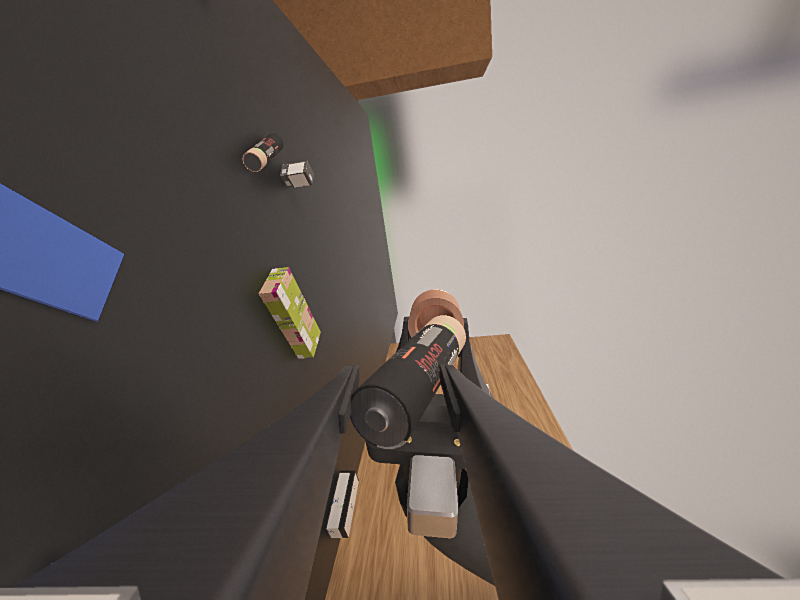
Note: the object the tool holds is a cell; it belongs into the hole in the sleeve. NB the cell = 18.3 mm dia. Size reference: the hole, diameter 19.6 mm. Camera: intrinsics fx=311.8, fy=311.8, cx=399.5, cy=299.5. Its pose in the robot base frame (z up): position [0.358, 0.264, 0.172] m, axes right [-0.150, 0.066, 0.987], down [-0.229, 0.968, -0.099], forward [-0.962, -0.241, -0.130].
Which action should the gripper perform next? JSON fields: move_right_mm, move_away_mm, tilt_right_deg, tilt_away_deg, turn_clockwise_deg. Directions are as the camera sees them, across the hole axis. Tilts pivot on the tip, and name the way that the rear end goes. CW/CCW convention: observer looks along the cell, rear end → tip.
{"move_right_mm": -4.2, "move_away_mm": 2.6, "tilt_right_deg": 17, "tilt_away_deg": 0, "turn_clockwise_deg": 0}
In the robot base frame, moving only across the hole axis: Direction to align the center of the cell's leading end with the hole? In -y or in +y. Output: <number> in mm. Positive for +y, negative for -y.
2
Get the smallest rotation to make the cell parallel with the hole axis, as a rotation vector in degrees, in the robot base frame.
[8, -16, 1]
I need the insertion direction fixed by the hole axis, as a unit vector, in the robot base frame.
[-0.90, -0.44, 0.00]
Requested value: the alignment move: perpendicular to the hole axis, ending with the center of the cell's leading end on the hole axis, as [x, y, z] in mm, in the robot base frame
[-1.1, 2.2, -4.3]
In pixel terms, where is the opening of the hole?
(435, 325)
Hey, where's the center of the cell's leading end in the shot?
(445, 335)
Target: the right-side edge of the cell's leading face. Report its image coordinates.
(465, 336)
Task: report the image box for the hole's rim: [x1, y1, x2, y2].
[416, 306, 454, 342]
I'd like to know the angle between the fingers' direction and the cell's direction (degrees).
24°
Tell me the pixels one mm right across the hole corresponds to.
1.9
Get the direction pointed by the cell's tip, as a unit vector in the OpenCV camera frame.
[0.39, -0.23, 0.89]
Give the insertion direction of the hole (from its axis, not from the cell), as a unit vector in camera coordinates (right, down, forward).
[0.10, -0.22, 0.97]
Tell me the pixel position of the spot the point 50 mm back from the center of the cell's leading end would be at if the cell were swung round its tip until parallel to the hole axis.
(451, 393)
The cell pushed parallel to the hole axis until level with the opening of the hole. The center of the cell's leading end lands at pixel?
(443, 319)
